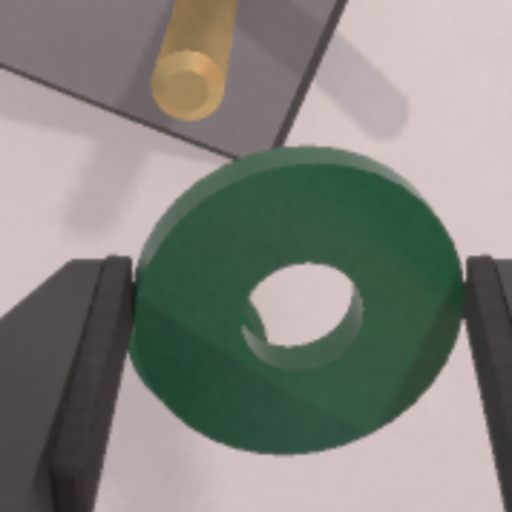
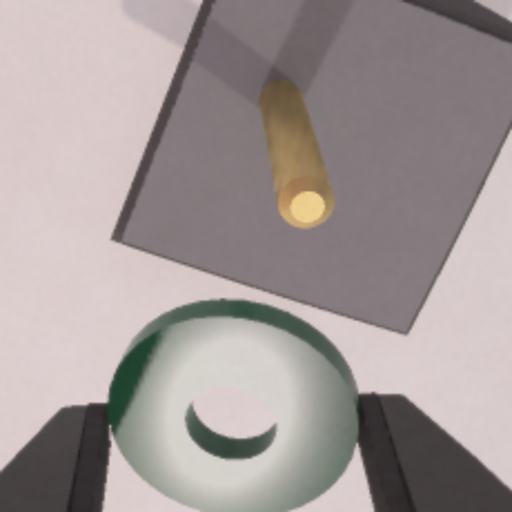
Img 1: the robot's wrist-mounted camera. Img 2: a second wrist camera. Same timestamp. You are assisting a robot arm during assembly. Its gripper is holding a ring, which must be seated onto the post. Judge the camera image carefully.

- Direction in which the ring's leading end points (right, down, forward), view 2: [0.18, -0.27, 0.95]
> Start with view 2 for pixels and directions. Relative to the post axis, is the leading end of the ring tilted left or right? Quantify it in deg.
10° right
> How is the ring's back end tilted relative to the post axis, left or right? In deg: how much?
10° left
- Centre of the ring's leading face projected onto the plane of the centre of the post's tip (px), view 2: (225, 212)
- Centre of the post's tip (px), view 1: (186, 91)
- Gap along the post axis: 56 mm
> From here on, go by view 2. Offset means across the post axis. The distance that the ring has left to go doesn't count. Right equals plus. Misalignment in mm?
-14 mm
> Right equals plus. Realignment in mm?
14 mm
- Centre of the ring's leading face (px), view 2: (236, 403)
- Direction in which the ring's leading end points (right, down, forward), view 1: [-0.18, -0.23, 0.96]
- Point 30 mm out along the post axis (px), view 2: (328, 292)
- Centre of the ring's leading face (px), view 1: (294, 295)
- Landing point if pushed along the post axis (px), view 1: (294, 88)
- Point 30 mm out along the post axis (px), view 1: (165, 183)
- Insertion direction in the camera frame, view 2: [0.00, -0.26, 0.97]
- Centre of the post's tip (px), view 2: (307, 207)
